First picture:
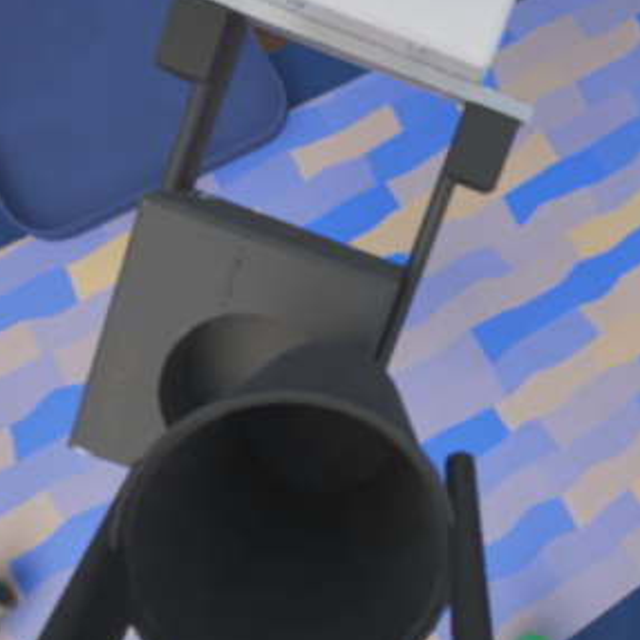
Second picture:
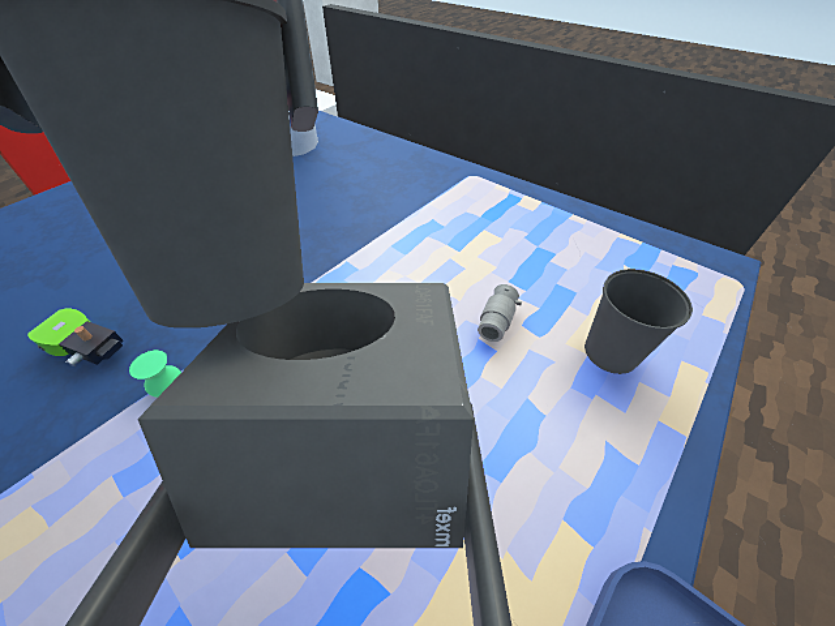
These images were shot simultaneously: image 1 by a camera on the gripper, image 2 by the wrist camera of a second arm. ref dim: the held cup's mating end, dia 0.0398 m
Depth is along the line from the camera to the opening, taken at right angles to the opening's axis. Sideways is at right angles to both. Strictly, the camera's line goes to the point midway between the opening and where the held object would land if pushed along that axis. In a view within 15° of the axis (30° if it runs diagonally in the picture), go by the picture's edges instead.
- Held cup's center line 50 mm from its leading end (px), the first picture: (297, 518)
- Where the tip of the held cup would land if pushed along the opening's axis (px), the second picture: (238, 327)
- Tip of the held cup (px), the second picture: (230, 292)

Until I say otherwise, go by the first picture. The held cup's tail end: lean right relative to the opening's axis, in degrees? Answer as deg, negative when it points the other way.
3.1

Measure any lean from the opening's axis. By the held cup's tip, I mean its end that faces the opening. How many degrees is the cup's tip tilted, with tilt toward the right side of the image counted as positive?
-3.1°
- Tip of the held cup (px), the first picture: (324, 419)

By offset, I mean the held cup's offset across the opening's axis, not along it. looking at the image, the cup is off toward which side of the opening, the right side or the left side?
the right side

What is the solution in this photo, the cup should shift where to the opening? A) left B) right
A
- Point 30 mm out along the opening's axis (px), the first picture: (209, 441)
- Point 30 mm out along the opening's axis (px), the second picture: (306, 218)
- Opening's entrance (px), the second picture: (318, 318)

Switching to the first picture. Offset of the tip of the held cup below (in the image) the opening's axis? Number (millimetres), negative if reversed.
1.9

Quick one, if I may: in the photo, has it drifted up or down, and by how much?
Down, 1.9 mm
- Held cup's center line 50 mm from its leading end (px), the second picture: (168, 82)
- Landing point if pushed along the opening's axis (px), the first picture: (330, 404)
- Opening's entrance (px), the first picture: (245, 398)
